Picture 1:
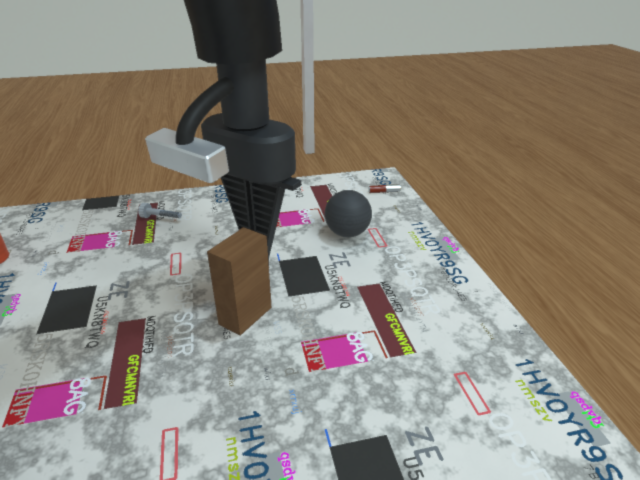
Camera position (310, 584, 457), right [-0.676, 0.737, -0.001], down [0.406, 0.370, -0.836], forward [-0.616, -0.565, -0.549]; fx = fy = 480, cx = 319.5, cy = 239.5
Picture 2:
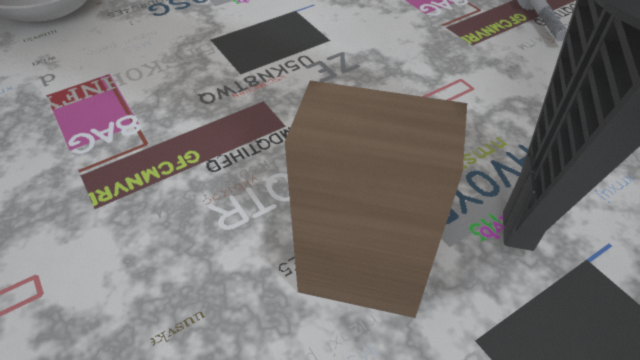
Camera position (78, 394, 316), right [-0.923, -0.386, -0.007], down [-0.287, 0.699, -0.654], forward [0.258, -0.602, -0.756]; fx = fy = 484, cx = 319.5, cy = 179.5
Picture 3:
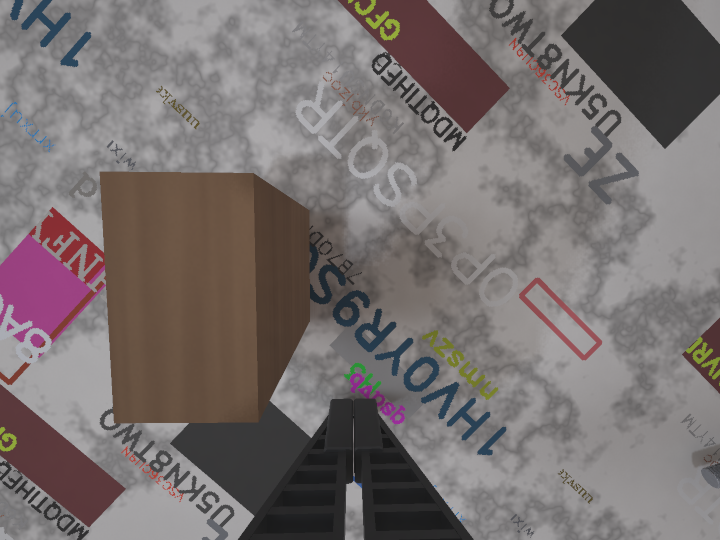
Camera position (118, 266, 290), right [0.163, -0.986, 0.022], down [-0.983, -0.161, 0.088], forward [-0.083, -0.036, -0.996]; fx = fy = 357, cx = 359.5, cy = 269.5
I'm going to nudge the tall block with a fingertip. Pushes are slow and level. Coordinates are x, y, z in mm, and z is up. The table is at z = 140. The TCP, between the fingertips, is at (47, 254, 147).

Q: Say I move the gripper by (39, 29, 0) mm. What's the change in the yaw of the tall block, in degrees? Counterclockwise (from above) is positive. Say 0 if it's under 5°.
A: 0
